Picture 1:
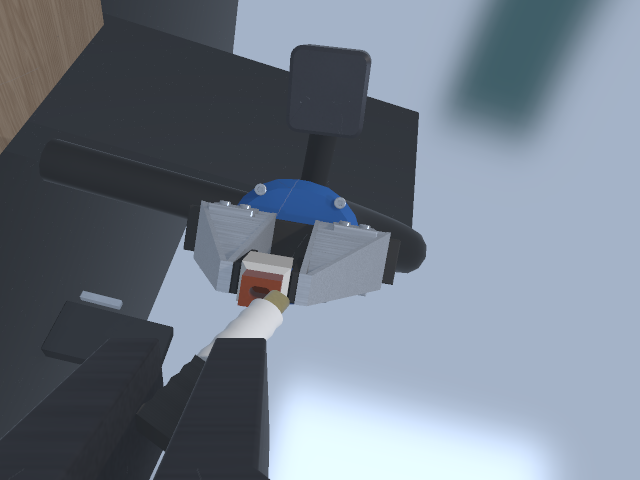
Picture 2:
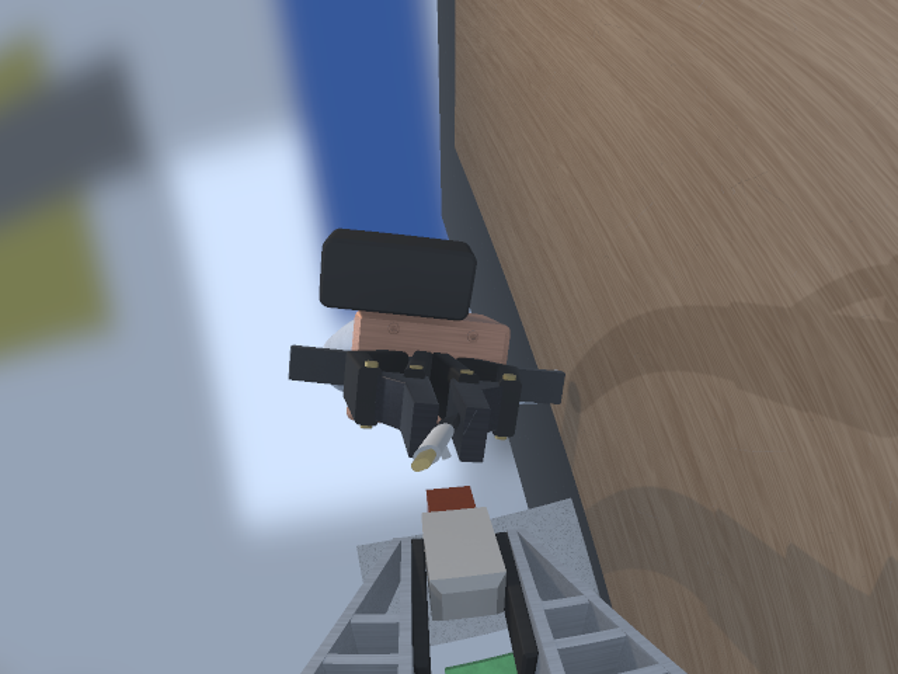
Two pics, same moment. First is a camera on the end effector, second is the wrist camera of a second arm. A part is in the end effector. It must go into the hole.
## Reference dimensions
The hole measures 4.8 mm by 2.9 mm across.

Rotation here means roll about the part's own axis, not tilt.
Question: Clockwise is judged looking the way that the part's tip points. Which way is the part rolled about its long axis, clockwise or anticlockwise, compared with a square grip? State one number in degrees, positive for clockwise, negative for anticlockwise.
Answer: 31
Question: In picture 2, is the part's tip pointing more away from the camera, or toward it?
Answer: Toward
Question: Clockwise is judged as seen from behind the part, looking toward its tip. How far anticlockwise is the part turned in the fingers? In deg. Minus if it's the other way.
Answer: -31
